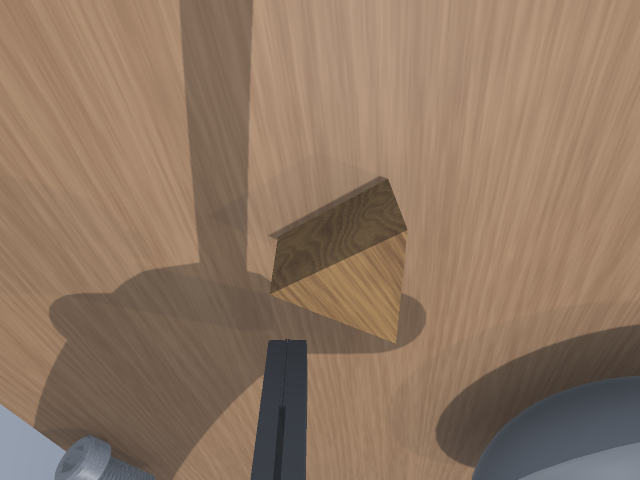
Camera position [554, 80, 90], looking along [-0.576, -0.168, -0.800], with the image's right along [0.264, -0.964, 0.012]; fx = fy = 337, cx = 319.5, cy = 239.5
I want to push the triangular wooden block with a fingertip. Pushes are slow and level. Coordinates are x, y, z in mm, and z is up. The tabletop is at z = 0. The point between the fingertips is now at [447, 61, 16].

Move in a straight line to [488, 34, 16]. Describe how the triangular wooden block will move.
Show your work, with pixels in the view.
The push goes from [289, 356] to [404, 292].
In the view, it goes mostly right.
The center of mass is at [352, 262]. Projected to the push's height, it's at [353, 270].
The push's line passes below the center of mass.
Pushing right, below the center of mass, turns it counterclockwise.
Answer: It slides, and turns counterclockwise by about 50° (seen from above).

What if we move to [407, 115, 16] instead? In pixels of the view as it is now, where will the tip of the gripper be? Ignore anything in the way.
[140, 393]

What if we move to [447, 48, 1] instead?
[322, 328]

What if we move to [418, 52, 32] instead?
[295, 439]
